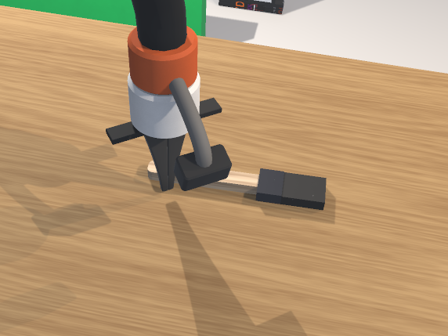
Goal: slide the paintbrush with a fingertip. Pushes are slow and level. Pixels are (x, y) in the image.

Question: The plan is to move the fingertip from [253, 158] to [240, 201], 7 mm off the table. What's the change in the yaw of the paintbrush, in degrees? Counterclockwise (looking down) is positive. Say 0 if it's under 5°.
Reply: 26
